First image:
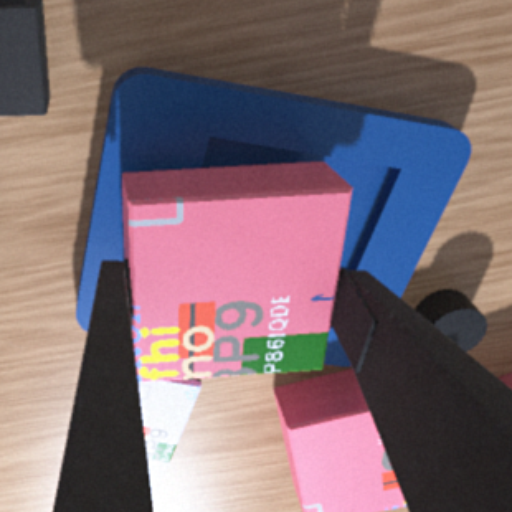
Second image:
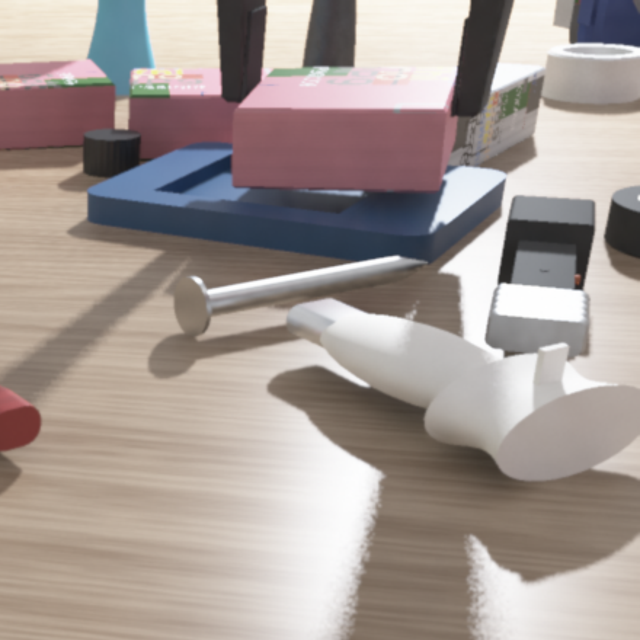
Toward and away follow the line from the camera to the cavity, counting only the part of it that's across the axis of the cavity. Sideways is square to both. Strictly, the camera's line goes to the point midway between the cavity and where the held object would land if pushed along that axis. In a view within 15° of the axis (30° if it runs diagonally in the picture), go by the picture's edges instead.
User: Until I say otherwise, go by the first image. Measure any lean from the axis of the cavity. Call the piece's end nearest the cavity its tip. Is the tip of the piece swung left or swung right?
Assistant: It's swung left.
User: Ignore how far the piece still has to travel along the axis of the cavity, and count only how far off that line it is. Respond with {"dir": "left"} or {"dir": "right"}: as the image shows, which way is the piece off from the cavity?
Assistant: {"dir": "left"}
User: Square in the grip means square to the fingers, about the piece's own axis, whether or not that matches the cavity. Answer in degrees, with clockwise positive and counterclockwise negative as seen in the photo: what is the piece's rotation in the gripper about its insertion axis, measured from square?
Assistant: -5°
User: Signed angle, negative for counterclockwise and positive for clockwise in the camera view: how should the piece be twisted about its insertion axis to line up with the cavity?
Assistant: 12°
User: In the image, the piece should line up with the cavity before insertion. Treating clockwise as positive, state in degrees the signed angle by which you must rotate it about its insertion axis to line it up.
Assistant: +12°
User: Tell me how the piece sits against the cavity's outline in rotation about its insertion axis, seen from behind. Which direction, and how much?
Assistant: Counterclockwise, 12 degrees
